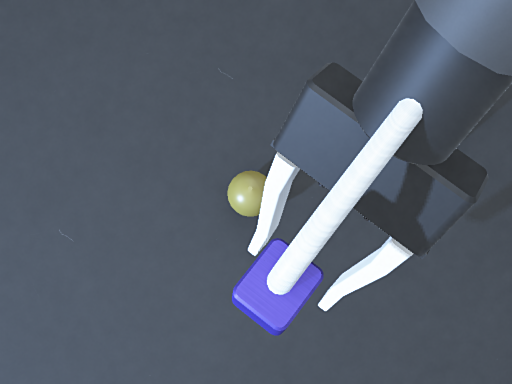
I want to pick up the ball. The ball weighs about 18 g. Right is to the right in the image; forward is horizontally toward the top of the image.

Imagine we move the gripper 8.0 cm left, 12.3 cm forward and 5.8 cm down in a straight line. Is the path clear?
No.
